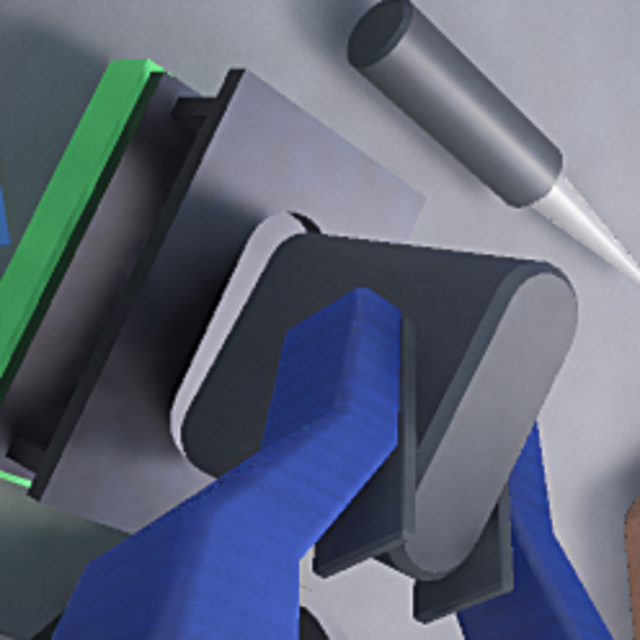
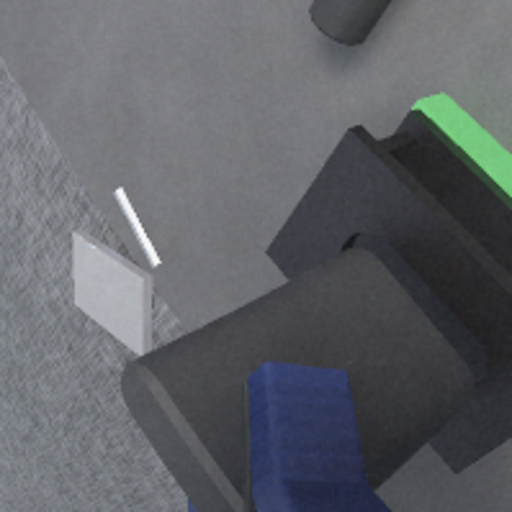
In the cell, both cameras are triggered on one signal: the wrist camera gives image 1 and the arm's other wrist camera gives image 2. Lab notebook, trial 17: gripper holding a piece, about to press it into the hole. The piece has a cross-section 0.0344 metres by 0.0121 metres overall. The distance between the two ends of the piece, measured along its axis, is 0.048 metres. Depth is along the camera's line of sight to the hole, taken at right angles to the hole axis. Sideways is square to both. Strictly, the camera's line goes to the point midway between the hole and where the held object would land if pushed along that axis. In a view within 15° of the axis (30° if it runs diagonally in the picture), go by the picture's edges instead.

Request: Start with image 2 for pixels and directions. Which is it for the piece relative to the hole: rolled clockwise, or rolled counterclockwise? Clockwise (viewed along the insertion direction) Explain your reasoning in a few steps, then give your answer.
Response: Across its leading end, its midline runs from (350, 257) to (463, 394)
Matched to the hole, that would run from (347, 260) to (467, 392)
So it's rolled about 4° clockwise
Answer: clockwise
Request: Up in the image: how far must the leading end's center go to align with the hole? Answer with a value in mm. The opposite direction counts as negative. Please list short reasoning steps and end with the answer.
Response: Leading end at (406, 325), hole at (410, 313)
Gap along the axis ≈ 3.1 mm
Pushed straight in, it lands at (415, 319)
Its miss has a component of 7.9 px down in the image
Scale that way ≈ 5.56 px/mm
Offset = 7.9 / 5.56 = 1.4 mm
Answer: 1.4
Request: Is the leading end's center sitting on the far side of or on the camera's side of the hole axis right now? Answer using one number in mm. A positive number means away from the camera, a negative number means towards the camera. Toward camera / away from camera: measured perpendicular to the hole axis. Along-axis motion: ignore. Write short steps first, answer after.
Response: Image 2: leading end at (406, 325), hole at (410, 313)
Image 1: leading end at (261, 351), hole at (253, 337)
Let g be the gap along the axis, d the offset away from image 2's camera, and s the offset downward in image 2
s ≈ 1.4 mm
In image 2 it looks 1.8 mm out along the axis: 0.63 g + 0.78 d - 0.01 s = 1.8
In image 1 it looks 1.5 mm out along the axis: 0.56 g - 0.79 d - 0.25 s = 1.5
Solving: g = 3.1 mm, d = -0.2 mm
Answer: -0.2
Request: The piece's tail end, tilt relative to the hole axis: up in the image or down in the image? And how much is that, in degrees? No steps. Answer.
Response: down, 1°
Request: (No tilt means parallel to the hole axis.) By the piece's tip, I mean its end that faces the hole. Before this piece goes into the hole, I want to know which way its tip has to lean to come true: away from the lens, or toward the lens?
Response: Away from the lens
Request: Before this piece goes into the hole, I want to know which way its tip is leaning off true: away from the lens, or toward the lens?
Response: Toward the lens
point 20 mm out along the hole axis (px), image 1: (343, 363)
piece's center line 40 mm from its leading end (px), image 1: (447, 407)
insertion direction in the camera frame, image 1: [-0.67, -0.16, 0.72]
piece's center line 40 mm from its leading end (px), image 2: (233, 447)
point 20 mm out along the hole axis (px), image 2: (341, 360)
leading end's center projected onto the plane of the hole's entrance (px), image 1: (248, 347)
